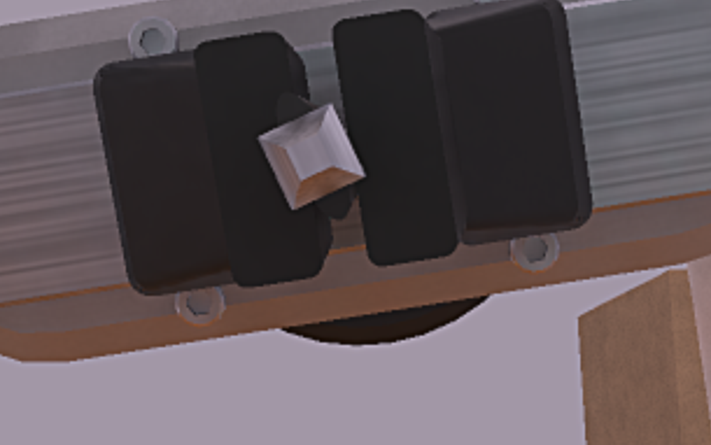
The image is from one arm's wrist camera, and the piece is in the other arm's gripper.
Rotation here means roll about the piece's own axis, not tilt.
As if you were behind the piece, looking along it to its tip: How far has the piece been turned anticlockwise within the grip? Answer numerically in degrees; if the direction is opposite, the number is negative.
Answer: -15.8
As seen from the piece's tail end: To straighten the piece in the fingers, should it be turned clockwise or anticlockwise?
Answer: Anticlockwise
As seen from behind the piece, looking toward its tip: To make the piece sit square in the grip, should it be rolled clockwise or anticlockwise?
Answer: Anticlockwise
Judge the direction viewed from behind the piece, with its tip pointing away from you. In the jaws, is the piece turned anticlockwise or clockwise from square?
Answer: Clockwise
